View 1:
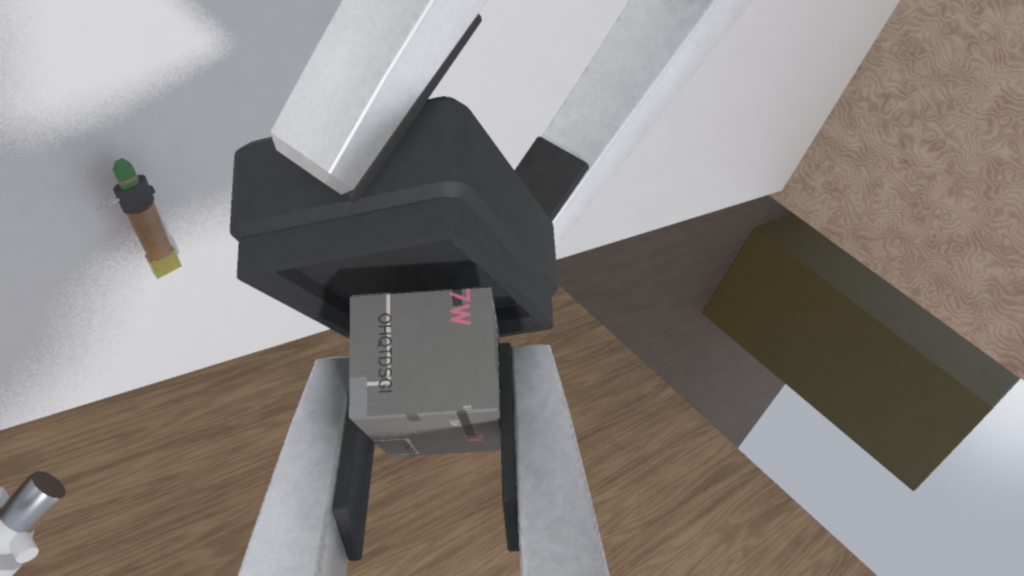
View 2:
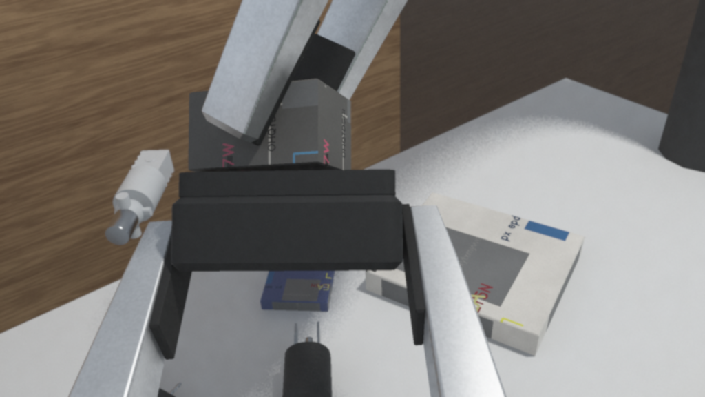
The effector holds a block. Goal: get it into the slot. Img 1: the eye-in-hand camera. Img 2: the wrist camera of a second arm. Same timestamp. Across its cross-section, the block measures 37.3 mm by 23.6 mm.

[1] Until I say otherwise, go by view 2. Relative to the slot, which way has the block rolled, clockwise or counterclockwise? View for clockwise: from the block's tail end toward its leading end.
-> Clockwise
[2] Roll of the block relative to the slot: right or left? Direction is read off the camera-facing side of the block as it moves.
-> Left
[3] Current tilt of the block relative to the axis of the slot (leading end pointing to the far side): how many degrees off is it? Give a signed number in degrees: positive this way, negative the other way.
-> 0.2
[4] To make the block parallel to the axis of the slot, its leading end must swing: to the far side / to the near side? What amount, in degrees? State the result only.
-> 0.2° to the near side
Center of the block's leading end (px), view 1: (433, 324)
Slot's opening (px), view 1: (412, 304)
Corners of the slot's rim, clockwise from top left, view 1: (265, 278), (443, 245), (531, 326), (389, 347)
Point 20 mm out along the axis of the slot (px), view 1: (413, 413)
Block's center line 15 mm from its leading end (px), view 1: (436, 403)
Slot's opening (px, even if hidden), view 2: (296, 180)
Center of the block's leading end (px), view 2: (272, 172)
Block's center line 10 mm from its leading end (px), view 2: (272, 136)
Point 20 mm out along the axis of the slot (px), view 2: (296, 108)
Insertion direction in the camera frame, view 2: [0.01, 1.00, -0.08]
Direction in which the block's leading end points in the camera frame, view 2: [0.01, 1.00, -0.08]
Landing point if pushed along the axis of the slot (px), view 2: (272, 179)
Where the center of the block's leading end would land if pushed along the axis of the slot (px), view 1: (433, 313)
